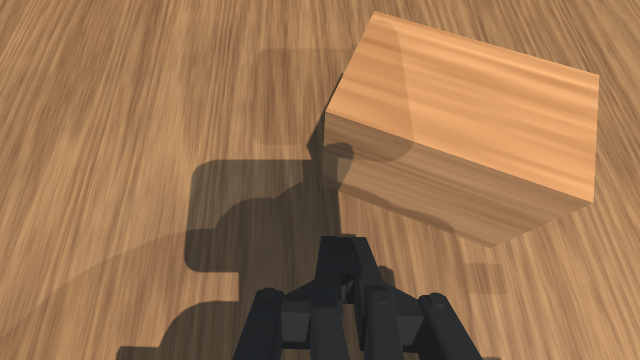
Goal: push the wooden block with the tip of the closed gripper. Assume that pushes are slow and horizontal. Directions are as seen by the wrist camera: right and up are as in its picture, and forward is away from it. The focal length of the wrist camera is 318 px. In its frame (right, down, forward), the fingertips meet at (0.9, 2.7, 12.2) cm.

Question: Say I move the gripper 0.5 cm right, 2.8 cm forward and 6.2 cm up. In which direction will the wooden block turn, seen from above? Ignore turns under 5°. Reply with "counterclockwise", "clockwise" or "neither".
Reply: clockwise

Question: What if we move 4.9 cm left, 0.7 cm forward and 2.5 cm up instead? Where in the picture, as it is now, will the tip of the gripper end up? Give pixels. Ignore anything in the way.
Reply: (221, 185)

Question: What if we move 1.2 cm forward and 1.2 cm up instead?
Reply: (340, 217)

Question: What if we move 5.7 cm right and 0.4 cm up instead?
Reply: (490, 241)

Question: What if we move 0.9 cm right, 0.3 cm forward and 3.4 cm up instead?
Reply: (365, 163)

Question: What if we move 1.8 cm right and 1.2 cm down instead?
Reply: (388, 281)
